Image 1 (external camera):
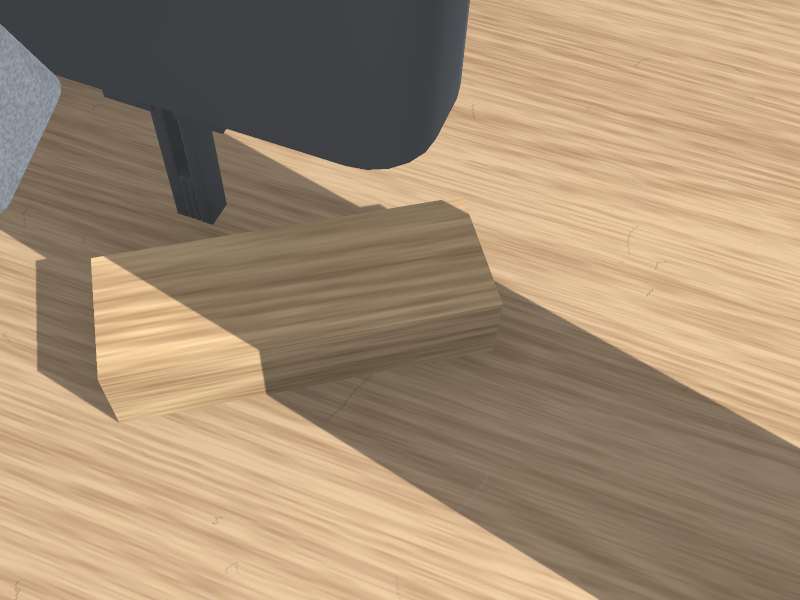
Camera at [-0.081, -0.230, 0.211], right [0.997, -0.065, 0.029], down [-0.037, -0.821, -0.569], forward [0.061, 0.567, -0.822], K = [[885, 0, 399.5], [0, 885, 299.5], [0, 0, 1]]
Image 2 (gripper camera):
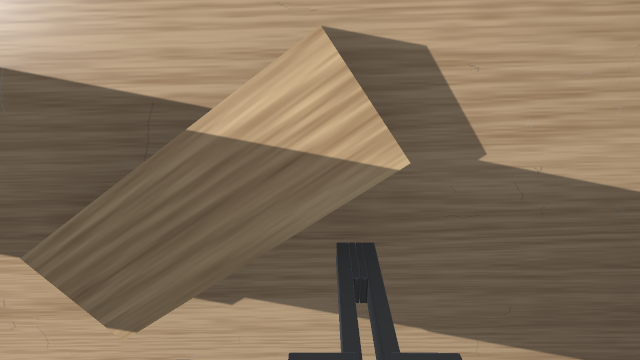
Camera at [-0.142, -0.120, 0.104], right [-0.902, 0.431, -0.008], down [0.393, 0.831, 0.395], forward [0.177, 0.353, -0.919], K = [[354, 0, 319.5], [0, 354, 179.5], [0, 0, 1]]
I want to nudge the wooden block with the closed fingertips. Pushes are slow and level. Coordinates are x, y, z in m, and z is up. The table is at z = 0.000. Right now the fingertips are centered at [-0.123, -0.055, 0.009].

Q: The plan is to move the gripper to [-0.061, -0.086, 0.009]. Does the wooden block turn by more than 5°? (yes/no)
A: yes
